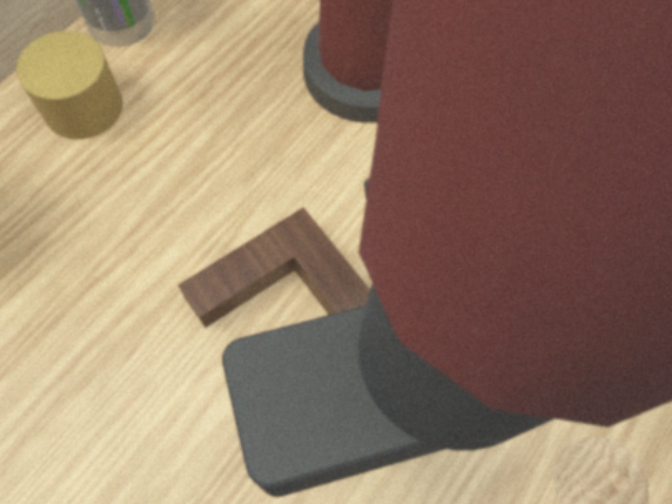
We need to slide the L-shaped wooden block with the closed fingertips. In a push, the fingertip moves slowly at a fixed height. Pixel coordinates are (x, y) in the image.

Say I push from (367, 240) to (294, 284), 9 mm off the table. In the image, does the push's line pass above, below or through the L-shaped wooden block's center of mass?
Through it

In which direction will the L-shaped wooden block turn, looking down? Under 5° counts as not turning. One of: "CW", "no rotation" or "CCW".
no rotation
